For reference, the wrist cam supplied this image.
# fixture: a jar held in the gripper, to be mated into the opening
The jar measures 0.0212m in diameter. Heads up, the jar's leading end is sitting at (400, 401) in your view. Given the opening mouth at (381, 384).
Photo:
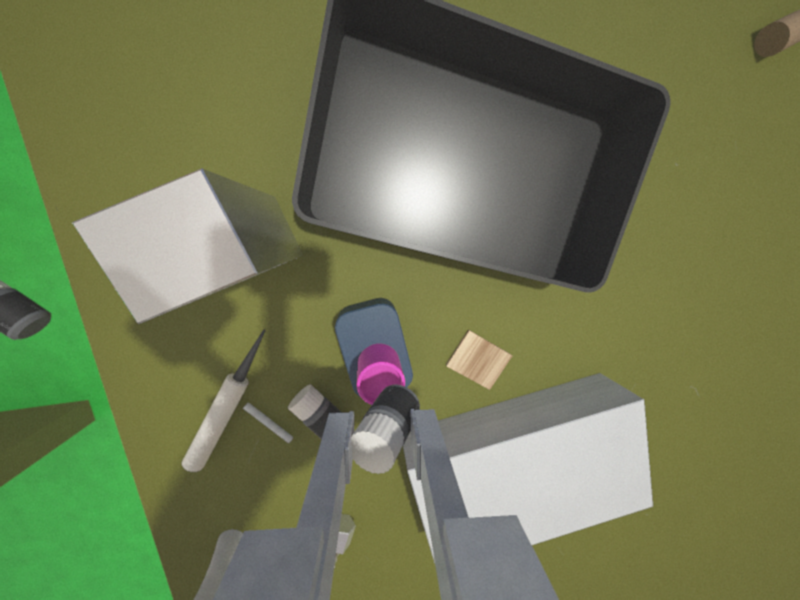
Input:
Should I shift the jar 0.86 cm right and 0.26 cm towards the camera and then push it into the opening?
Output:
No. That move goes the wrong way. Swing the jar's tail end 26° right and 3° towards the camera, pivoting on its leading end. Move the jar 0.86 cm left and 0.26 cm towards the camera. Then push it straight in.
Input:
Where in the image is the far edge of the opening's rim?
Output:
(384, 403)
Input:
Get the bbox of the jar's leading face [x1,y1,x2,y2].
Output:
[385, 385, 417, 415]
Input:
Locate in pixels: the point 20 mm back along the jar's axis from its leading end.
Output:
(385, 426)
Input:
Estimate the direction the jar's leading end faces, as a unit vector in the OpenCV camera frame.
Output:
[0.33, -0.31, 0.89]
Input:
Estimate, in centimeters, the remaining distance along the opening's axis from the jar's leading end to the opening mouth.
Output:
1.61 cm
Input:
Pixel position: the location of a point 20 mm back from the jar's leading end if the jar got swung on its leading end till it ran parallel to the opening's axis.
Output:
(405, 423)
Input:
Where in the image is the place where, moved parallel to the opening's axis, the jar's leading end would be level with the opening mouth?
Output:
(397, 386)
